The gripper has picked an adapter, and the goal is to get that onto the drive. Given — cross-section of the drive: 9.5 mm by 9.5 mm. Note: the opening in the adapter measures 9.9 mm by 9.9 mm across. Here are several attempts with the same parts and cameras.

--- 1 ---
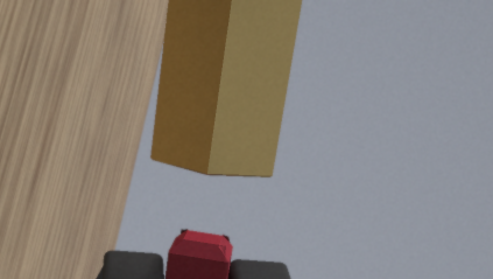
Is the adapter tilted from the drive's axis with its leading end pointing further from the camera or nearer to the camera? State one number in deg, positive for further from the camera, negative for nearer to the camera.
0

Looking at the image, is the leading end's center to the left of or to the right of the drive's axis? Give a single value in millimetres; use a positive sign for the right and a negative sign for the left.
0.0

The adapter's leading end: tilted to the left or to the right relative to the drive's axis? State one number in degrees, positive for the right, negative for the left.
0
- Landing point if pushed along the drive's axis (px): (203, 237)
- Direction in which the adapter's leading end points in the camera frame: [-0.11, 0.93, 0.35]

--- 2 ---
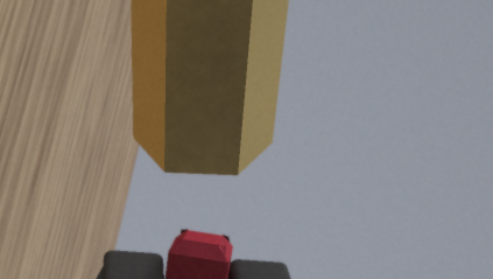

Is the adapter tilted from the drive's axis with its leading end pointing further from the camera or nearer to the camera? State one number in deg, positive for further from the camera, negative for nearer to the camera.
22

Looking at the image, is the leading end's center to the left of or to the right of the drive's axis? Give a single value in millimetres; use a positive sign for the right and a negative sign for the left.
-2.1

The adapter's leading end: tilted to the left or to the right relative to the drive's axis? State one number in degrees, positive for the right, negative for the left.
4
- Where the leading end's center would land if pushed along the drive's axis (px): (189, 236)
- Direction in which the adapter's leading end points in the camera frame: [0.00, 0.75, 0.67]

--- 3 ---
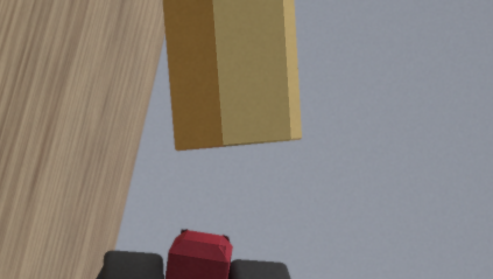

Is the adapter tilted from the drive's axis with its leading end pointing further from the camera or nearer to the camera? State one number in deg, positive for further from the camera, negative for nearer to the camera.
-9

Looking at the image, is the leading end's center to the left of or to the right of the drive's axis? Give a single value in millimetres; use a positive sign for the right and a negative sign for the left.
3.5

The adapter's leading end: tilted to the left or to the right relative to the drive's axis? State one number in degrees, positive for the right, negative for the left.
13
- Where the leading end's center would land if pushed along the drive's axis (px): (226, 231)
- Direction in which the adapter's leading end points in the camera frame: [0.09, 0.98, 0.18]

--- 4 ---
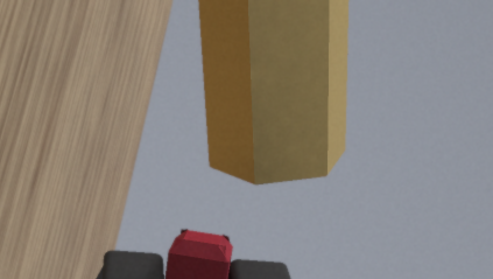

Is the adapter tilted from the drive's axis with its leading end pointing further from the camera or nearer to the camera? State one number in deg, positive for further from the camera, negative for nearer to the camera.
11

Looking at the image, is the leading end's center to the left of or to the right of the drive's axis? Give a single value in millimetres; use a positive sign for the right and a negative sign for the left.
9.4

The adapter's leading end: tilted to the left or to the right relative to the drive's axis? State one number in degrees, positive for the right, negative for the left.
11
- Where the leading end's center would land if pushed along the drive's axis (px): (263, 244)
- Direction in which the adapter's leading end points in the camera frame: [0.10, 0.87, 0.49]

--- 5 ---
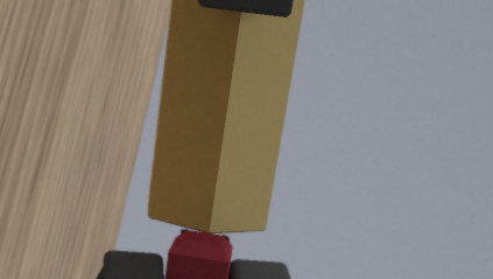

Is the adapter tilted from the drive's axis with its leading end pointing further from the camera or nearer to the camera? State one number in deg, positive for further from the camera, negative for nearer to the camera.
0

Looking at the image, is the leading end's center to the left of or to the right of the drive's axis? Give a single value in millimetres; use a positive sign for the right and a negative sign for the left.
-0.2

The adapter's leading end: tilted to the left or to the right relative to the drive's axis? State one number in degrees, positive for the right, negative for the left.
0
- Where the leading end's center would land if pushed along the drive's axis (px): (202, 234)
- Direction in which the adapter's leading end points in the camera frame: [-0.11, 0.93, 0.35]

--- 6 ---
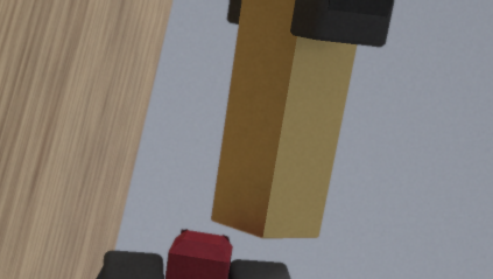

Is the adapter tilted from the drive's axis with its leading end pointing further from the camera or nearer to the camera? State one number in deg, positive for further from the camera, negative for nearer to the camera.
2

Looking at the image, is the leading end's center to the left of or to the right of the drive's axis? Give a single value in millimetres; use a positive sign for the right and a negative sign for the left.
9.7

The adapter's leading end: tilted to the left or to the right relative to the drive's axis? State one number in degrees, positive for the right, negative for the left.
0
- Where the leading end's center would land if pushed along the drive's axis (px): (264, 224)
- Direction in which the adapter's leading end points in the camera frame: [-0.11, 0.91, 0.39]

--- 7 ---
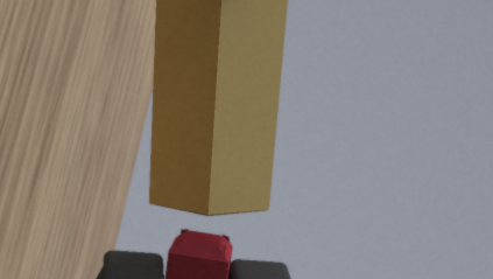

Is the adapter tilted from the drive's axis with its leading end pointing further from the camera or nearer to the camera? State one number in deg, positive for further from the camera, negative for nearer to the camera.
1

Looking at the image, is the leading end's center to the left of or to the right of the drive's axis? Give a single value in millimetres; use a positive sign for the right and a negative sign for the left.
0.1

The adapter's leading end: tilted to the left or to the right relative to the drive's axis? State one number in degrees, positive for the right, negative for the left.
4
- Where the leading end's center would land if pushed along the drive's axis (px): (204, 235)
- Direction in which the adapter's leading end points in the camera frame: [-0.04, 0.93, 0.35]

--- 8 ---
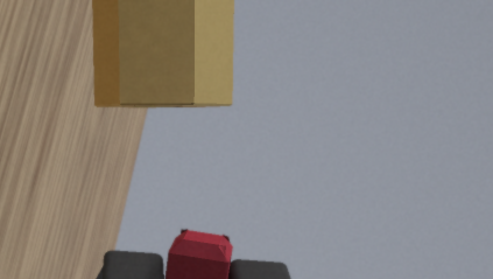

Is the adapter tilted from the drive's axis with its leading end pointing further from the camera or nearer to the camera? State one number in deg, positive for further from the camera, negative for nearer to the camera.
-8

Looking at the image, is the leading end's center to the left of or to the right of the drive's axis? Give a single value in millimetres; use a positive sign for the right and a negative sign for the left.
-8.7

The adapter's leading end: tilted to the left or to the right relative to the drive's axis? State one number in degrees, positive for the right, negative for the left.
7
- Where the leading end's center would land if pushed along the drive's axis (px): (148, 228)
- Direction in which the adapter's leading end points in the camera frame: [0.01, 0.98, 0.21]
